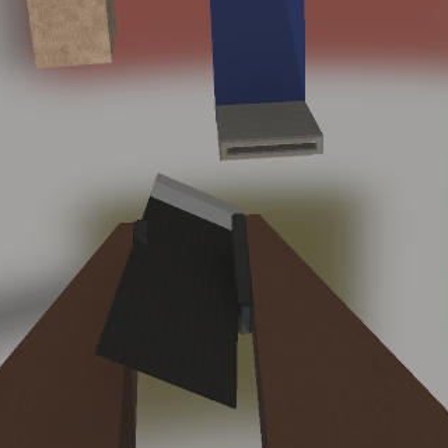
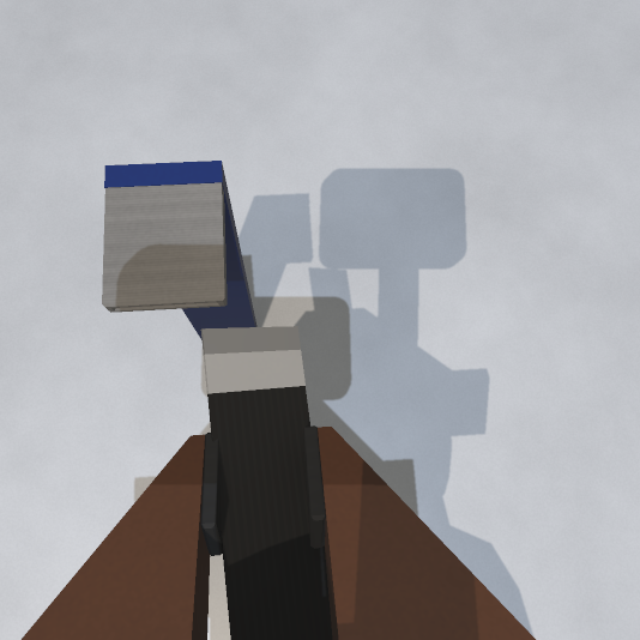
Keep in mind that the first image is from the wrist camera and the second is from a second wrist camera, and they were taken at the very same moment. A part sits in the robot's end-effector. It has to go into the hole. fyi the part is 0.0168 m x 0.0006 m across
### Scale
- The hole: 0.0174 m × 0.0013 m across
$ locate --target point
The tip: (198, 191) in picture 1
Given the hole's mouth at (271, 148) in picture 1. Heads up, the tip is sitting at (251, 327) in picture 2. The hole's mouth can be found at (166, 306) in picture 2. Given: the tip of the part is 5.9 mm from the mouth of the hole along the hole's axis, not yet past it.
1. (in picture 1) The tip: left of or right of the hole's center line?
Left
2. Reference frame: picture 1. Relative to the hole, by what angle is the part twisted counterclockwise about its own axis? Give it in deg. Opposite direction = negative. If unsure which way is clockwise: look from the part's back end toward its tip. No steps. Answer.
-27.0
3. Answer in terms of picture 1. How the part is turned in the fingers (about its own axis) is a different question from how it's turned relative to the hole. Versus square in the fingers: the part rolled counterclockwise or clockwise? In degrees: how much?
27.1 degrees clockwise
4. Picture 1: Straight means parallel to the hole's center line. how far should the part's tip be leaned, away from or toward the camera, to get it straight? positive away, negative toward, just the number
-2.8°
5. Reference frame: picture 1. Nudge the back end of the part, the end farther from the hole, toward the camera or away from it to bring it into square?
Away from it
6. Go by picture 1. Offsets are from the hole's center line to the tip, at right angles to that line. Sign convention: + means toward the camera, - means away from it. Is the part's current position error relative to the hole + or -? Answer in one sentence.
The error is -.
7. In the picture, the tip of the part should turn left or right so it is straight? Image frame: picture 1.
left
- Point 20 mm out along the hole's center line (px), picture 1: (285, 195)
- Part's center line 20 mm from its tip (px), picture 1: (189, 245)
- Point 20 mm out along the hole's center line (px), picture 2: (166, 425)
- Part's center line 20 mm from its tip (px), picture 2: (265, 454)
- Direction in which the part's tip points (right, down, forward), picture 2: [-0.13, -0.96, 0.24]
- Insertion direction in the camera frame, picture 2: [-0.07, -0.96, 0.28]
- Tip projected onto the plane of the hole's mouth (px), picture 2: (249, 293)
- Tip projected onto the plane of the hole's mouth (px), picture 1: (198, 178)
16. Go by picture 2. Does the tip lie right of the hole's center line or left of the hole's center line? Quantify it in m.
0.0139 m right
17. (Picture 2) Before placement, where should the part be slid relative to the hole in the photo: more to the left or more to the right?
It should be slid more to the left.
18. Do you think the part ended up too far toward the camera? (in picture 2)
Yes
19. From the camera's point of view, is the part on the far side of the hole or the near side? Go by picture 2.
The near side
